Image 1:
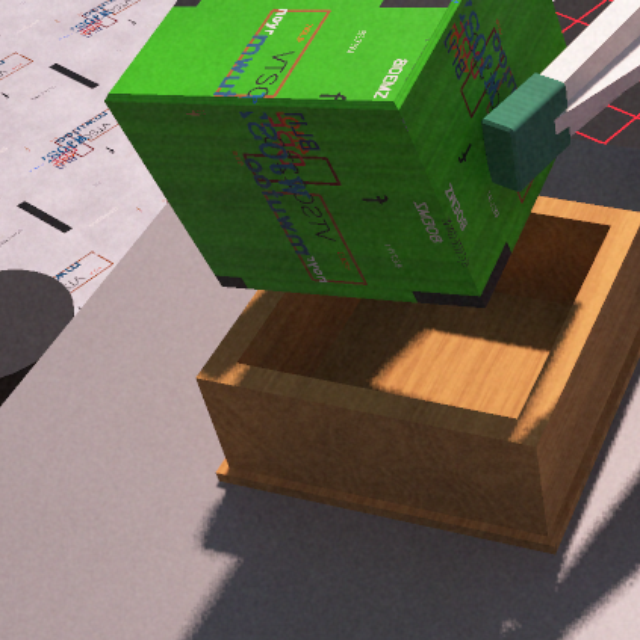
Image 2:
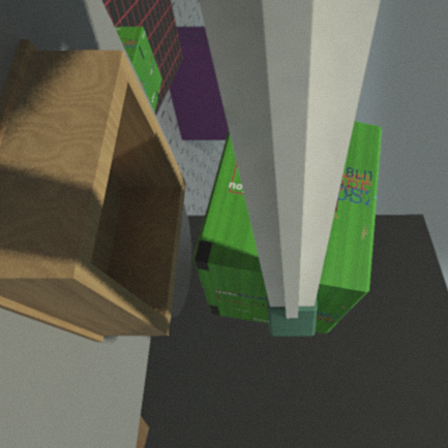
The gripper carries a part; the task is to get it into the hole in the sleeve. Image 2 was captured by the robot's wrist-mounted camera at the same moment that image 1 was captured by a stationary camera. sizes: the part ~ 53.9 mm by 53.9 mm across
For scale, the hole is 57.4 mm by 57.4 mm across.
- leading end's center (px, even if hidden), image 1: (407, 195)
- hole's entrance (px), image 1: (431, 291)
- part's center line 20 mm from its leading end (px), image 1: (369, 111)
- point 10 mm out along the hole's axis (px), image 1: (424, 252)
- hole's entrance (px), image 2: (149, 214)
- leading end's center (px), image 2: (221, 217)
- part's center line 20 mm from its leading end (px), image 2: (280, 228)
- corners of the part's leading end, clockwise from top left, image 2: (236, 101), (238, 192), (210, 310), (193, 258)
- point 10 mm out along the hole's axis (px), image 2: (178, 214)
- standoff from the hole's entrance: 24.4 mm
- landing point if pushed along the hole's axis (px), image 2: (149, 217)
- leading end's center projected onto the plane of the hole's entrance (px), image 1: (426, 292)

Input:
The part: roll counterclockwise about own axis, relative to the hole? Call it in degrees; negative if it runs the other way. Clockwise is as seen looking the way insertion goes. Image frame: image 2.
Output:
-1

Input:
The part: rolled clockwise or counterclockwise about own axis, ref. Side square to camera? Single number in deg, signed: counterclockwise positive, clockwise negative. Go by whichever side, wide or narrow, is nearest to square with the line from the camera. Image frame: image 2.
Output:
-27

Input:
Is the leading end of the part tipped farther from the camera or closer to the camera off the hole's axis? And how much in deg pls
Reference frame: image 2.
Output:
2° closer

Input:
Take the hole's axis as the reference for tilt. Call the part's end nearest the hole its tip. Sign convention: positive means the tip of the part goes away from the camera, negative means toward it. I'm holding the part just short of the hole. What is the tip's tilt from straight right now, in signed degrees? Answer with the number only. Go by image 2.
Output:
-2

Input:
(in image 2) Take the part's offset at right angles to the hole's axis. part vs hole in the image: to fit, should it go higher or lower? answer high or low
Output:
high

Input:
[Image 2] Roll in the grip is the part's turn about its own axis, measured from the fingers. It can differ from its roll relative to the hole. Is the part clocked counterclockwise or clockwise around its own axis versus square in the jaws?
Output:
counterclockwise

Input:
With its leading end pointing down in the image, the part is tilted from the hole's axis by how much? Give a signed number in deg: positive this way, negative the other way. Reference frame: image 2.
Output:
-11

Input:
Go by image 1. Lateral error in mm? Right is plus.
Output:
-1.0 mm

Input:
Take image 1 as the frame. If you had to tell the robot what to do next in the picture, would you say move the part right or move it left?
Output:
I'd say move it right.

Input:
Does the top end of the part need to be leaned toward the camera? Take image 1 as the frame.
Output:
No
